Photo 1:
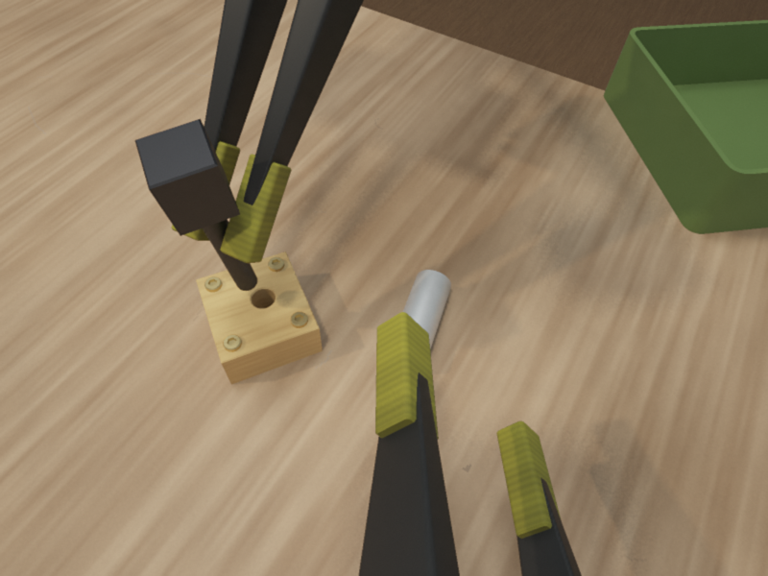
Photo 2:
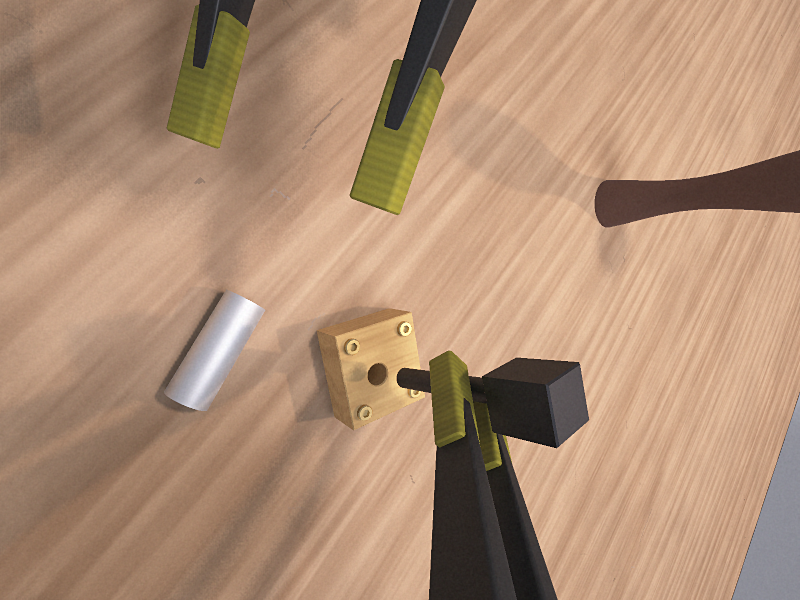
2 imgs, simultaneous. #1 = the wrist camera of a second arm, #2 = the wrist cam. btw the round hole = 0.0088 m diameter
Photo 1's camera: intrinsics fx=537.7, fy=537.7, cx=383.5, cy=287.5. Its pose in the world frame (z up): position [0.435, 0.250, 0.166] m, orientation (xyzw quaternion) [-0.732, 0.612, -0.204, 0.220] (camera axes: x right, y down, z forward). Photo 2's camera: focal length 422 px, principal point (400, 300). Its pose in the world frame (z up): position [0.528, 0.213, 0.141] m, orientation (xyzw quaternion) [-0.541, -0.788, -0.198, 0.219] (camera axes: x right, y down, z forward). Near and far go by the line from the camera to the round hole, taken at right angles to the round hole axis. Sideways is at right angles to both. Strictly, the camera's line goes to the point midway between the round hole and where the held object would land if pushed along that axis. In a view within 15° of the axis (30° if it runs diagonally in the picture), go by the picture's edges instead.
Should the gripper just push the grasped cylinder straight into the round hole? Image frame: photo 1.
Not yet. Tilt the grasped cylinder's tail end 6.1° right and 5.8° to the far side, pivoting on its tip. Move the grasped cylinder 4 mm right and 1 mm to the far side. Then guide it straight in.
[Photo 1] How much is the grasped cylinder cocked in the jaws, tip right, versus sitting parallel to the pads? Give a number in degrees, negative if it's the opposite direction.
0.0
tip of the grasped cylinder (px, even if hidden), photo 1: (247, 282)
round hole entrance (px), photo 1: (263, 297)
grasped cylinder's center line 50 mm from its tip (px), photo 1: (197, 192)
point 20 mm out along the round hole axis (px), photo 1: (253, 264)
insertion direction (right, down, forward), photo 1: [-0.03, 0.57, 0.82]
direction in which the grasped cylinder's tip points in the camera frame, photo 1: [0.04, 0.46, 0.89]
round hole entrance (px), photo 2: (377, 374)
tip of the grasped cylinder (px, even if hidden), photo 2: (403, 377)
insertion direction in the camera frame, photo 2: [-0.56, -0.08, 0.83]
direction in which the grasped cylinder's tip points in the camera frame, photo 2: [-0.63, 0.04, 0.78]
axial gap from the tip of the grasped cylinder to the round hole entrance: 12 mm
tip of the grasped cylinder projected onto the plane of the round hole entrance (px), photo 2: (385, 370)
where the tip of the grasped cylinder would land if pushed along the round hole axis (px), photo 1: (253, 302)
